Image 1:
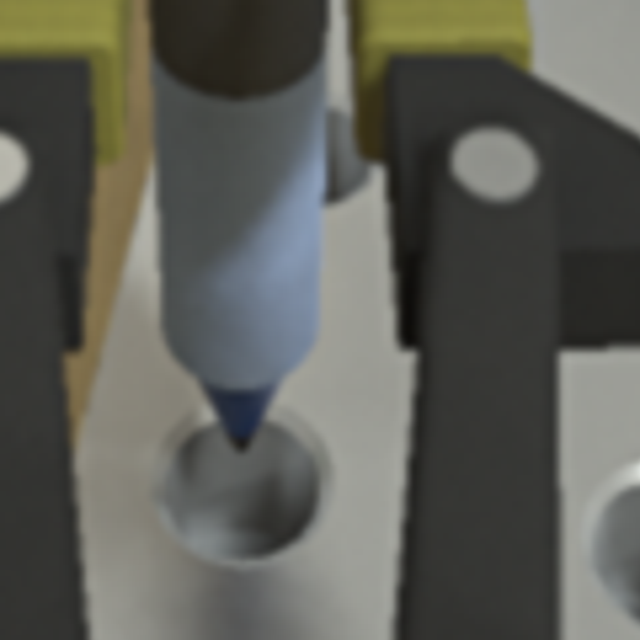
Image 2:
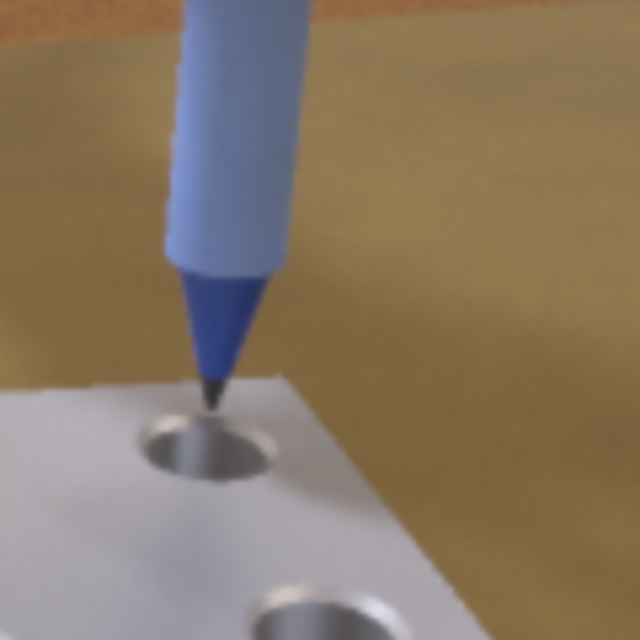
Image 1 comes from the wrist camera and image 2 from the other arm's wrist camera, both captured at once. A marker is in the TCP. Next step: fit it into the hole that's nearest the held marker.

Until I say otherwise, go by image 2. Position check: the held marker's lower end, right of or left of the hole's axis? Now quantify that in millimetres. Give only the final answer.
Right, 0.1 mm
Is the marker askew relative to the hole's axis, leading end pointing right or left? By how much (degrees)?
Right, 0.1°
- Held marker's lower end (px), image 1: [240, 447]
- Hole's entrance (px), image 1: [242, 479]
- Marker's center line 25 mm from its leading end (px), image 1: [240, 285]
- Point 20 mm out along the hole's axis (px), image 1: [242, 354]
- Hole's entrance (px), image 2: [206, 446]
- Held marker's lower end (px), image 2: [211, 407]
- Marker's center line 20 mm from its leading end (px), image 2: [225, 257]
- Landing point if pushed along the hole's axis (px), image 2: [207, 446]
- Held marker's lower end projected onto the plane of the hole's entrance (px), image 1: [240, 479]
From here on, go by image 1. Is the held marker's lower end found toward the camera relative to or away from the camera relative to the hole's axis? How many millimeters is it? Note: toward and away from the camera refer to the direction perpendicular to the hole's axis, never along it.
0.0 mm
